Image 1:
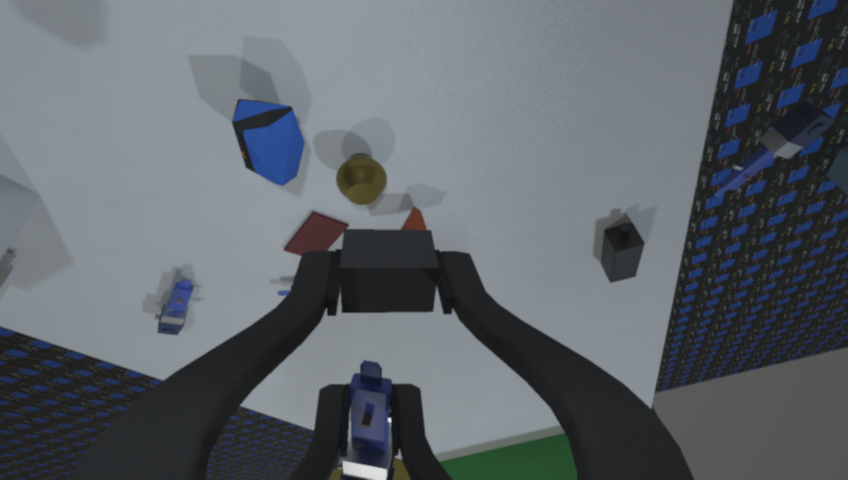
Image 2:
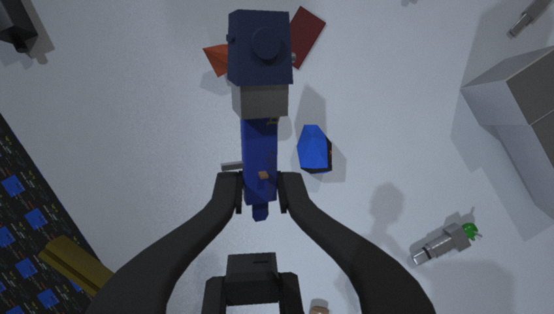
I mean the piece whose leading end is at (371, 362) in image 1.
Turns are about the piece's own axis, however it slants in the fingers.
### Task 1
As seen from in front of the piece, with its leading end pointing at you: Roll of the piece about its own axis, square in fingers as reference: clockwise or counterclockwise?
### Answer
Clockwise
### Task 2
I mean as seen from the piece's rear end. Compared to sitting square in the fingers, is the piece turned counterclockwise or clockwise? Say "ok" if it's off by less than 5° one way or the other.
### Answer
Counterclockwise
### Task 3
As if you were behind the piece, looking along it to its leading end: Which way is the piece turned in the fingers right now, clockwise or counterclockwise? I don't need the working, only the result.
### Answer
Counterclockwise
